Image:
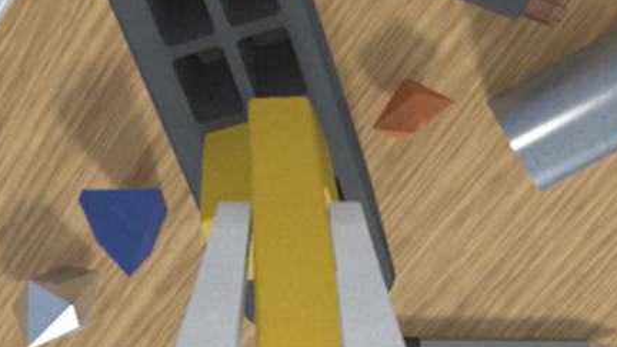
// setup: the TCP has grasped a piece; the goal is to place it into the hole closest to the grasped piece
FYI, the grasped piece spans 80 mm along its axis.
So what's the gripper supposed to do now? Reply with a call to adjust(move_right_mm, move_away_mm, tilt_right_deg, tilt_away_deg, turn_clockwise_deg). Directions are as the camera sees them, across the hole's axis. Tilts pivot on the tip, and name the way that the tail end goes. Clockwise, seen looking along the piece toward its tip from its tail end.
adjust(0.0, 0.1, 0, 0, -17)
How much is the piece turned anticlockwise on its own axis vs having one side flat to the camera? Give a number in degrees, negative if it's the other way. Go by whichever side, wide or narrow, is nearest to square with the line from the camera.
-4.3
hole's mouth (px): (272,66)
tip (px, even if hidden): (279,136)
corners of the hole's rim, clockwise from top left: (234,40), (286,24), (309,91), (258,106)
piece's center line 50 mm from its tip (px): (292,277)
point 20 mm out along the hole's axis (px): (275,101)
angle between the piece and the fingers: 12.5°
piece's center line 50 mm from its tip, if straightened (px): (292,277)
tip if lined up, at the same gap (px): (279,136)
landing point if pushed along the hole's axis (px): (272,66)
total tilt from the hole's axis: 0.0°
